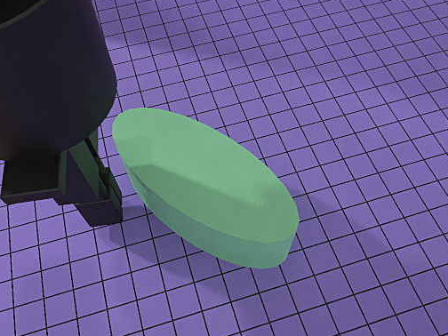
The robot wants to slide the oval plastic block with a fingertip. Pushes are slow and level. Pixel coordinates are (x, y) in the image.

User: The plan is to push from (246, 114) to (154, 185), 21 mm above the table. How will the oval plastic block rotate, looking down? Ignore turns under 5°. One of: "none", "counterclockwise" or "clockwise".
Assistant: counterclockwise
